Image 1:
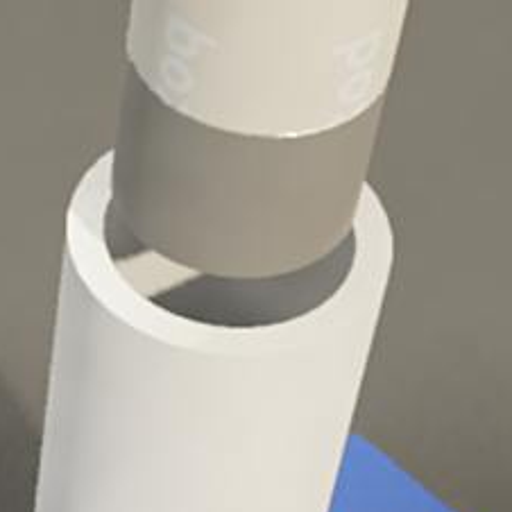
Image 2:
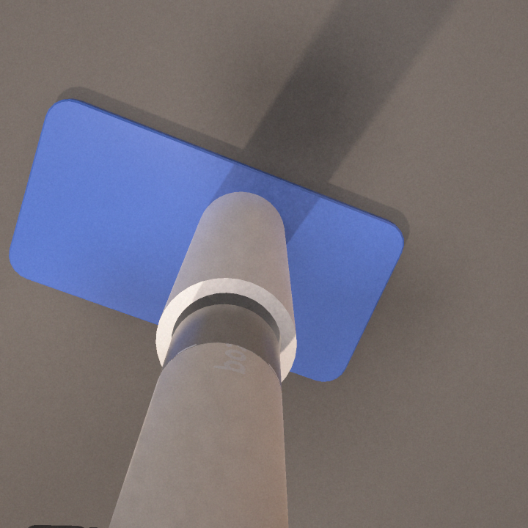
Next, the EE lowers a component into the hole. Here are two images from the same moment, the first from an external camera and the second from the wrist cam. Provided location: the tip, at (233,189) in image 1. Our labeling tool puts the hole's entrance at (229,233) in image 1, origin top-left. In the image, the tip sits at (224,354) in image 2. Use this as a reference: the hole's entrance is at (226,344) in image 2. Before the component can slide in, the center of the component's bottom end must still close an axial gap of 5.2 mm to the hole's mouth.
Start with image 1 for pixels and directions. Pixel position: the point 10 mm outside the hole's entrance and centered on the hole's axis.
(244,150)
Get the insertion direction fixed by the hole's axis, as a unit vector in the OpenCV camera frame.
[0.01, 0.58, 0.81]
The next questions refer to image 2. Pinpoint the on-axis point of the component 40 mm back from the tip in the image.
(205,497)
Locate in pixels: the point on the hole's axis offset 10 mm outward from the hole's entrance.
(223,368)
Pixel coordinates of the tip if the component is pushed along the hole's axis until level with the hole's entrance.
(226,342)
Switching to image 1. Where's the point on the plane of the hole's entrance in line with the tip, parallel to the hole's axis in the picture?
(225,232)
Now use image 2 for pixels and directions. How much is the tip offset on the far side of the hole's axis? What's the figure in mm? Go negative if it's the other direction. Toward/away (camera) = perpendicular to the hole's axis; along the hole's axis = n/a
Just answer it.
-0.4
